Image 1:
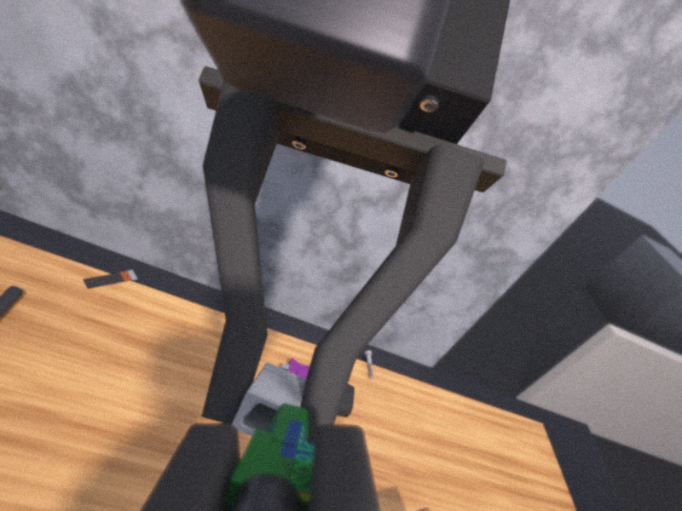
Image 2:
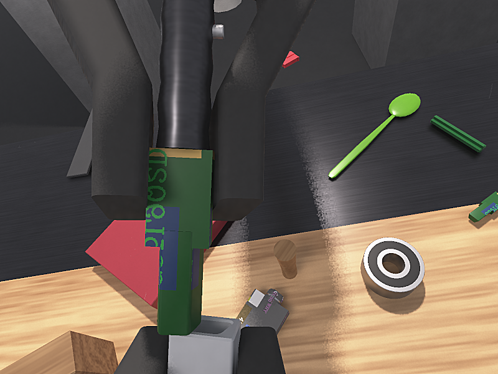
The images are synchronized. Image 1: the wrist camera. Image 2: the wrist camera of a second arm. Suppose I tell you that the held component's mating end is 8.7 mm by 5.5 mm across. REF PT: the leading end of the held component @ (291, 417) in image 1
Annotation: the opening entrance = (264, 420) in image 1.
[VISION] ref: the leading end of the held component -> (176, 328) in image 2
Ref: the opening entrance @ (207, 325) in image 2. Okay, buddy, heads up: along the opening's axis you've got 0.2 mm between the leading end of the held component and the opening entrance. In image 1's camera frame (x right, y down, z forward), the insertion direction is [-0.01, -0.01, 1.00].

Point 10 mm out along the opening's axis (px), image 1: (255, 441)
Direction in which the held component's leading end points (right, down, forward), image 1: [-0.02, 0.02, 1.00]
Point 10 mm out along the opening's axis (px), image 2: (209, 274)
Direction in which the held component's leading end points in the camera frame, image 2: [-0.04, 1.00, 0.02]
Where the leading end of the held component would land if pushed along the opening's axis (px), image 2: (176, 329)
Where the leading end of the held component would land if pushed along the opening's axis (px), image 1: (292, 416)
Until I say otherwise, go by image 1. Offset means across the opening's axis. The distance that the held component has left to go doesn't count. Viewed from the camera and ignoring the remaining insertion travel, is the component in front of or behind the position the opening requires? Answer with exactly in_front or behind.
in_front
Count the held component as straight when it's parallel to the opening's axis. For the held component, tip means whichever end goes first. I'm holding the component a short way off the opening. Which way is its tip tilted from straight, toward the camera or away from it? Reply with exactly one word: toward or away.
away
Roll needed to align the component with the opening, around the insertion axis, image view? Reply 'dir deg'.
cw 8.9
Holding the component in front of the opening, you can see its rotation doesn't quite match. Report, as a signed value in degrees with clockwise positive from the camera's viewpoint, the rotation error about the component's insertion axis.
-8.9 degrees
